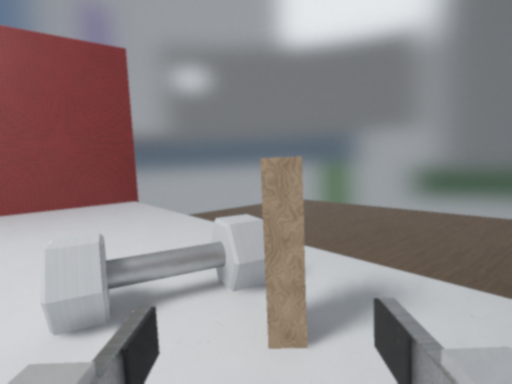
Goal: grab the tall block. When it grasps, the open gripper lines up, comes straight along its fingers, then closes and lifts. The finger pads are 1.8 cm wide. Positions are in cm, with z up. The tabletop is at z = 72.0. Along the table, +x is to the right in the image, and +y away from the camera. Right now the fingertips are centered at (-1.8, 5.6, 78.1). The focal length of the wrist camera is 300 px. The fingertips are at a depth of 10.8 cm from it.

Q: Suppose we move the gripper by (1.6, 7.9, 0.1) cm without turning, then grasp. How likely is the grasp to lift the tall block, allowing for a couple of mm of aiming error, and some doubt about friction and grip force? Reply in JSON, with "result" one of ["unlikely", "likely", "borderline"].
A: {"result": "borderline"}
